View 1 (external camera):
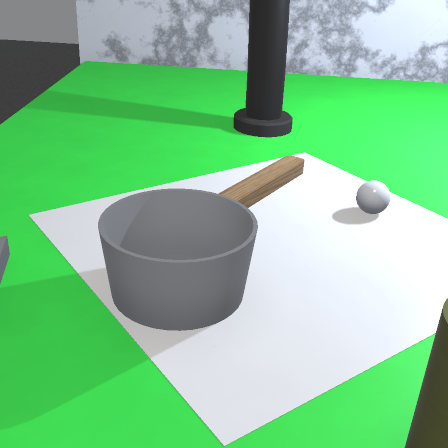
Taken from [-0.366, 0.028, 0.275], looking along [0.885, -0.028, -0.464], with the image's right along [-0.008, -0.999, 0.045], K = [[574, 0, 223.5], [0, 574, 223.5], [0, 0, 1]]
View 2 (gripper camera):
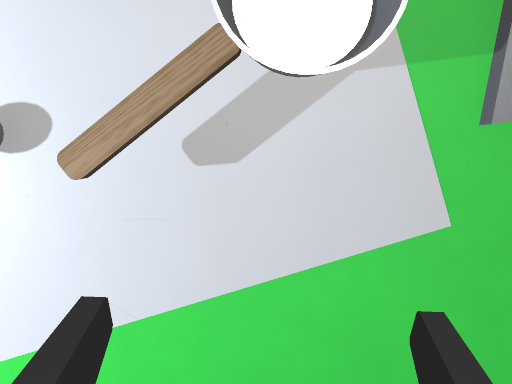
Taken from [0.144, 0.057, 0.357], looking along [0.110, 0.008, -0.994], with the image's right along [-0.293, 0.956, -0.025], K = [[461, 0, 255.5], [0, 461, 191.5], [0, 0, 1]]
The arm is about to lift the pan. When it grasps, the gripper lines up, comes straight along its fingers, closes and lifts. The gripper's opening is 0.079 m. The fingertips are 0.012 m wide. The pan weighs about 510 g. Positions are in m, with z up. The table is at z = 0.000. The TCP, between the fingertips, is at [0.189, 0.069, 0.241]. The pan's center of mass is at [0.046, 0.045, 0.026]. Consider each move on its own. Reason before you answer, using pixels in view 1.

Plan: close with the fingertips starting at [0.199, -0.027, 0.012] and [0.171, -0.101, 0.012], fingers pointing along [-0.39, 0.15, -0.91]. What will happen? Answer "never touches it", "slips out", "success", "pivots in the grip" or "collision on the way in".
Open fingertips: [259, 198] and [331, 213]
Their height above the table: 0.012 m
Way in: clear.
The fingers overlap it by 0.049 m from their tips.
Width at the pads: 0.023 m
Once gripped, the pads press on it about 10° from head-on.
Weight: about 510 g
Center of mass: [185, 258]
That's more twist than the pads can resist.
Answer: pivots in the grip

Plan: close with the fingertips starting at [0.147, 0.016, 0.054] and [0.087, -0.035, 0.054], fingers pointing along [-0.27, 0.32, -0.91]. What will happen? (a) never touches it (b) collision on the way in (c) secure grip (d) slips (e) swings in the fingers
Open fingertips: [221, 180] and [279, 210]
Their height above the table: 0.054 m
Way in: clear.
The fingers overlap it by 0.011 m from their tips.
Width at the pads: 0.025 m
Once gripped, the pads press on it about 10° from head-on.
Weight: about 510 g
Center of mass: [185, 258]
That's more twist than the pads can resist.
Answer: e
